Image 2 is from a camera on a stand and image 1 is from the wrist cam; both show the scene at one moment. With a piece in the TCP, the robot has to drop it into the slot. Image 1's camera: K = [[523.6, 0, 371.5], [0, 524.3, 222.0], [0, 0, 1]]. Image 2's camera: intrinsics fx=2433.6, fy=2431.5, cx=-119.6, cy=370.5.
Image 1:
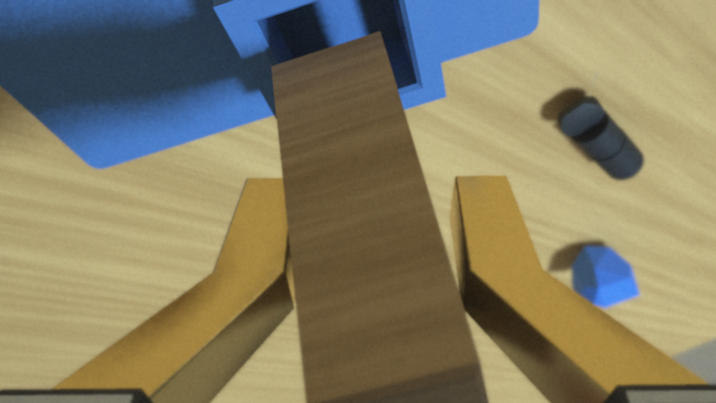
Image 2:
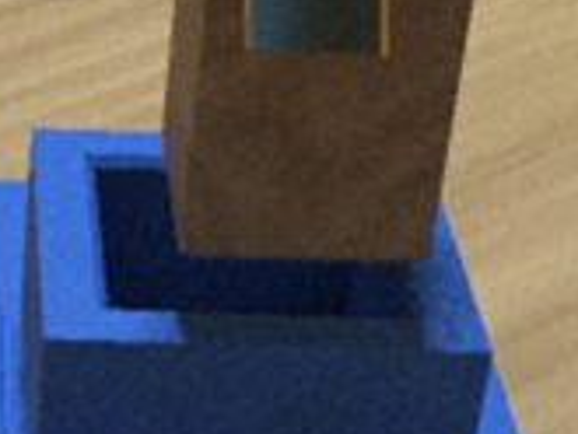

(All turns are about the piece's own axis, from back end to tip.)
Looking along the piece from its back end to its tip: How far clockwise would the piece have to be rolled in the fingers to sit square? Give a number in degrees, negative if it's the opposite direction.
12.9

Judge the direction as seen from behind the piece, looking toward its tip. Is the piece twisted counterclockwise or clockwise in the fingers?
counterclockwise

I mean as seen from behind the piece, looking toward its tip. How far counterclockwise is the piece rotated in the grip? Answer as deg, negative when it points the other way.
12.9

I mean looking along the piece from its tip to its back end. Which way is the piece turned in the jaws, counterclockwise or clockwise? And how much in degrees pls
clockwise, 12.9°
